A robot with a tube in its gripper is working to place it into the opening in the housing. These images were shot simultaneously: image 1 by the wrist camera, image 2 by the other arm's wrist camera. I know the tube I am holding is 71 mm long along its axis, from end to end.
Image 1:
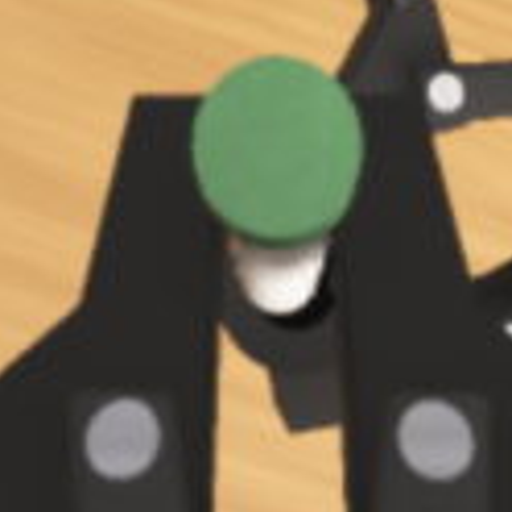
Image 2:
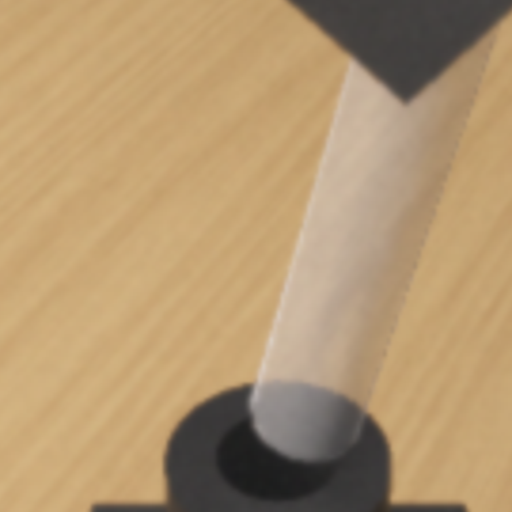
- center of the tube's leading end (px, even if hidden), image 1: (277, 265)
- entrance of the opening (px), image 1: (295, 279)
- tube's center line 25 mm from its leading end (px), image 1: (277, 235)
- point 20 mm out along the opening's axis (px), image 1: (306, 311)
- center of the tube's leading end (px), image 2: (302, 424)
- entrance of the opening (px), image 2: (277, 454)
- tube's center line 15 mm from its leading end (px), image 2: (347, 283)
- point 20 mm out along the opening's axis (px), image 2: (276, 255)
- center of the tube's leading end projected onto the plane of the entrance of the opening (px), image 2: (302, 441)
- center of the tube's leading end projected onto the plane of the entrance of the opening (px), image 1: (277, 262)

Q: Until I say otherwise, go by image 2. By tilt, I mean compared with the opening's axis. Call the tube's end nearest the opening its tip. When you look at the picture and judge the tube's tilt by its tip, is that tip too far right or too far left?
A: The tip is too far left.

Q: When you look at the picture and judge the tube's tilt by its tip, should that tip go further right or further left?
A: The tip should go further right.

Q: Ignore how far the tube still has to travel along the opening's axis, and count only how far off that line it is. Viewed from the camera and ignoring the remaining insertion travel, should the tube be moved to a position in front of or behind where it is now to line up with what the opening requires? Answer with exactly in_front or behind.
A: in_front

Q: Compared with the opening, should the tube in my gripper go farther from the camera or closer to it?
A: It should go closer to the camera.

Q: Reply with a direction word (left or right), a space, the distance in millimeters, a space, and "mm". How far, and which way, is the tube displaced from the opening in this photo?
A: right 2.1 mm

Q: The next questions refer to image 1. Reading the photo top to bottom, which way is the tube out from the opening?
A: Toward the top

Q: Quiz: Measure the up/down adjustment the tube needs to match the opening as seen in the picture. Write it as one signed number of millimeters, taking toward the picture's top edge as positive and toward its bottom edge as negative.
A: -1.7 mm
